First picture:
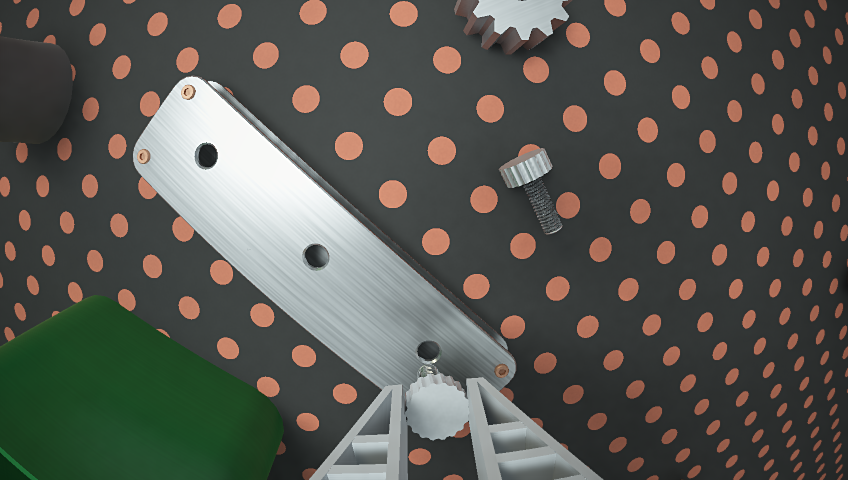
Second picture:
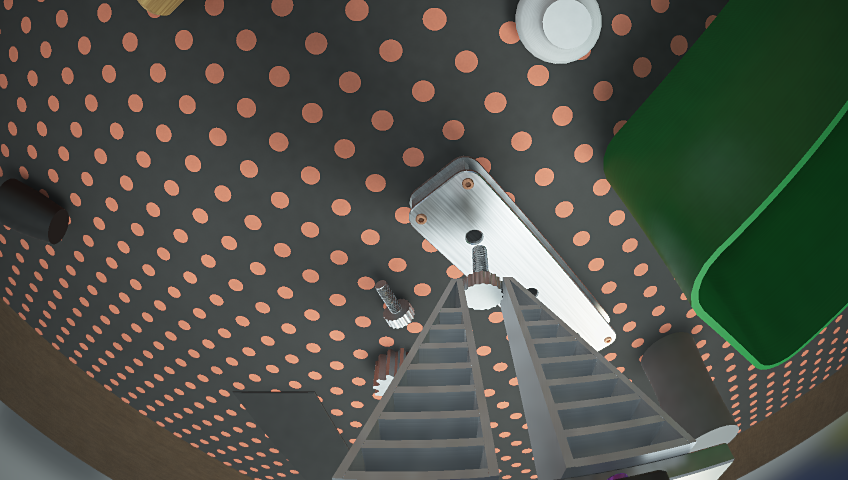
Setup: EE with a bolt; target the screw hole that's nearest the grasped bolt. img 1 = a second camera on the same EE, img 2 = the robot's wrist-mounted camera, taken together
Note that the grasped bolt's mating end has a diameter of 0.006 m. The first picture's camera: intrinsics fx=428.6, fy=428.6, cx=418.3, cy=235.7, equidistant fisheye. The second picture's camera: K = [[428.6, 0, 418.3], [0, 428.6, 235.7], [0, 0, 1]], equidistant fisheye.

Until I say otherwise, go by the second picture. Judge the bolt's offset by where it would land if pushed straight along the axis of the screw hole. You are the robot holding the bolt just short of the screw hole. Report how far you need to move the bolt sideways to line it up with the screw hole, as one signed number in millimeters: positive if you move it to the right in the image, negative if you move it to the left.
-1.2 mm
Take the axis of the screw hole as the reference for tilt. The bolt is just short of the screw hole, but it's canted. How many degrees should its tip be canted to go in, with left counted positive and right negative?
+4°
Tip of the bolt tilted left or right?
Right
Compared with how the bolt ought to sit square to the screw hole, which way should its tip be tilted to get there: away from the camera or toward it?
Away from the camera
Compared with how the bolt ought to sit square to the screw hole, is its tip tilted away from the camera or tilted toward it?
Toward it
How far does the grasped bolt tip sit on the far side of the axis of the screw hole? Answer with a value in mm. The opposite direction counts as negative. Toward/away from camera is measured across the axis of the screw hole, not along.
-1.1
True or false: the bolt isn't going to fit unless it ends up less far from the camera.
False
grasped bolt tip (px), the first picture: (428, 374)
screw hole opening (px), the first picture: (428, 352)
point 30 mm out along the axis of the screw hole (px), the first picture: (436, 410)
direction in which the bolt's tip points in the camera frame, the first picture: [-0.07, -0.06, 1.00]
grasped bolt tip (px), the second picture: (479, 250)
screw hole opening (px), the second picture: (474, 237)
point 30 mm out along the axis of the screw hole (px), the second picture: (482, 287)
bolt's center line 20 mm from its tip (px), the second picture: (482, 290)
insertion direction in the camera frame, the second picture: [0.01, -0.57, 0.82]
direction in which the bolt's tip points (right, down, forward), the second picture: [0.05, -0.67, 0.74]
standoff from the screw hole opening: 10.3 mm
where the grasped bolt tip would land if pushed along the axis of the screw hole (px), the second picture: (476, 234)
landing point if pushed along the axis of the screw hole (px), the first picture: (425, 356)
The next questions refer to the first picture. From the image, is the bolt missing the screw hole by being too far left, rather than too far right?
Yes
